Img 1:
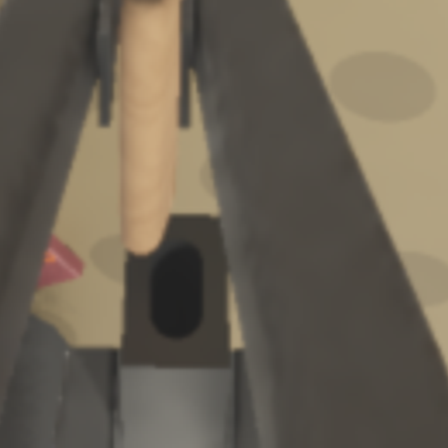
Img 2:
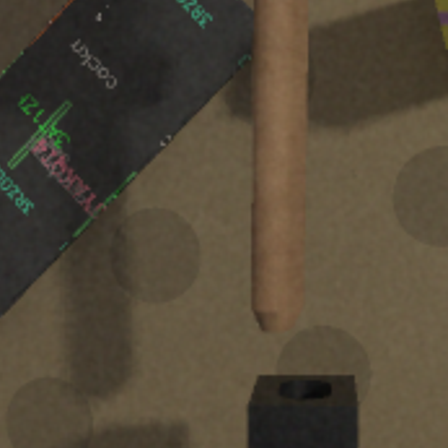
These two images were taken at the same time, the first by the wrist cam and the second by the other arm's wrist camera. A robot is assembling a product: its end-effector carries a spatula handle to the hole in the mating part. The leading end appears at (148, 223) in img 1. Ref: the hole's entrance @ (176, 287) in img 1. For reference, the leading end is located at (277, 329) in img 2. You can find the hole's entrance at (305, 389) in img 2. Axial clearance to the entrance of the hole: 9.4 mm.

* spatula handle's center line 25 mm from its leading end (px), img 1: (149, 142)
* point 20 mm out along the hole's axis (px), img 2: (306, 272)
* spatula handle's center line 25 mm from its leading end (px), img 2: (279, 185)
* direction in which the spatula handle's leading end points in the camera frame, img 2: [-0.02, 0.99, 0.15]
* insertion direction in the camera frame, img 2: [-0.01, 0.99, 0.16]
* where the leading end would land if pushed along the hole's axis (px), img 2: (277, 381)
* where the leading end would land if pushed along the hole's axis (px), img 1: (147, 250)
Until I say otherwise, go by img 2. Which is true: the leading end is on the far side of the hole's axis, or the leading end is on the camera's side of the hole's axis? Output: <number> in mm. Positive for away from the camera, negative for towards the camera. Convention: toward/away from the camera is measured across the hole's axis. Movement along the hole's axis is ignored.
6.4
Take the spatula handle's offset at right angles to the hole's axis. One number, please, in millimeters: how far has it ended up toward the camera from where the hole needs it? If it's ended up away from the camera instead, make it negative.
-6.4 mm
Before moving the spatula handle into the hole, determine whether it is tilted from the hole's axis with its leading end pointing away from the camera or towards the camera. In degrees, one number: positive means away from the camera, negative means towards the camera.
0
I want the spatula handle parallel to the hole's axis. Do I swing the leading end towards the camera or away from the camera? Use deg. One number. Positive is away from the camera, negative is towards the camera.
0
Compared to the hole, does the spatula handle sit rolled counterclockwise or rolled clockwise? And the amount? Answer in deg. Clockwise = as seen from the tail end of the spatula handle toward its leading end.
16° clockwise
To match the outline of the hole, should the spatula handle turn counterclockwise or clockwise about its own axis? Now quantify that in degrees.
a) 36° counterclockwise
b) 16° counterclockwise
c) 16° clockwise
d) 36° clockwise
b
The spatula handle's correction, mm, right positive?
4.8 mm
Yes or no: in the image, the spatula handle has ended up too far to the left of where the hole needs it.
Yes
